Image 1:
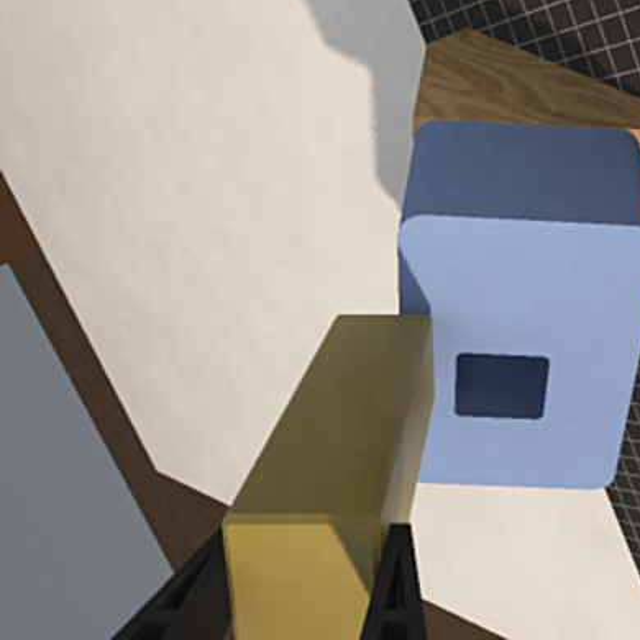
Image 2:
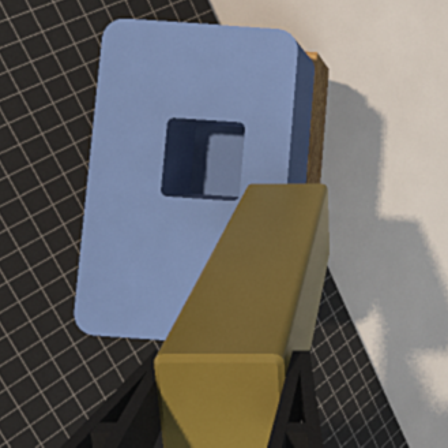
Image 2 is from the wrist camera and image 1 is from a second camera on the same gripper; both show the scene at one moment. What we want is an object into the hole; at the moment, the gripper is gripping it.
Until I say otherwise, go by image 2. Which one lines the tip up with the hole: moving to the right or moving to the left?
Left

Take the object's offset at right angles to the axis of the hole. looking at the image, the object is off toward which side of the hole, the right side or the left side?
the right side

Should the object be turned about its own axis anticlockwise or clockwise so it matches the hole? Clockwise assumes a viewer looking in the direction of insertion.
Clockwise

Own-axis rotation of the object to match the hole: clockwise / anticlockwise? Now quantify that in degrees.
Clockwise, 4°

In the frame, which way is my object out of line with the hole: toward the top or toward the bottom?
bottom

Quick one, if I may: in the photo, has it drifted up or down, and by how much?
Down, 20.3 mm

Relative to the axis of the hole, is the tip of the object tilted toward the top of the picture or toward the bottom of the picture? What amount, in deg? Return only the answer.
Up, 21°

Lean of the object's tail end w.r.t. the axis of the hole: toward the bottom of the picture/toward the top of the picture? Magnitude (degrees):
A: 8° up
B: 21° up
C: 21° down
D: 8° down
C

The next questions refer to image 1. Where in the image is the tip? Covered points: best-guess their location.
(385, 357)

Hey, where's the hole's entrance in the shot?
(500, 387)

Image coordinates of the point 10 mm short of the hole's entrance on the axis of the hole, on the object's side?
(500, 412)

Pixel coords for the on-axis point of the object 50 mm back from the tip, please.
(352, 449)

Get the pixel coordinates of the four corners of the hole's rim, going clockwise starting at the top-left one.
(455, 352), (550, 356), (542, 419), (453, 416)

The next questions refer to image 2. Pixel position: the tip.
(289, 219)

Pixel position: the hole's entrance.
(203, 159)

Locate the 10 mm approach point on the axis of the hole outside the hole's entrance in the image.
(194, 158)

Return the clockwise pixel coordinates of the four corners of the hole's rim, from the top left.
(167, 117), (245, 122), (238, 201), (160, 196)

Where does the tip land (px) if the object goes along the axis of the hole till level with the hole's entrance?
(292, 218)

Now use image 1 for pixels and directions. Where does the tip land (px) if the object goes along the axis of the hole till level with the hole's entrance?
(389, 338)

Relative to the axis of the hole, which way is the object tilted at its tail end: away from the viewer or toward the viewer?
Toward

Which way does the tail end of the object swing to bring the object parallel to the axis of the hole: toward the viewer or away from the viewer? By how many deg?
Away, 21°

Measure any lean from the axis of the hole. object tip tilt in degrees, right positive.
3

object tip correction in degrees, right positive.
-3
